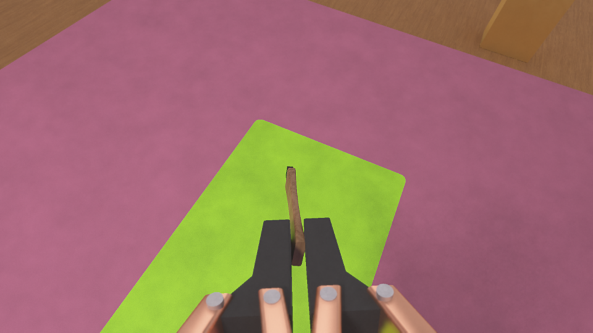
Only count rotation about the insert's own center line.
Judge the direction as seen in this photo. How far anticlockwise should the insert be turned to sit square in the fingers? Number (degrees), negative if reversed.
11
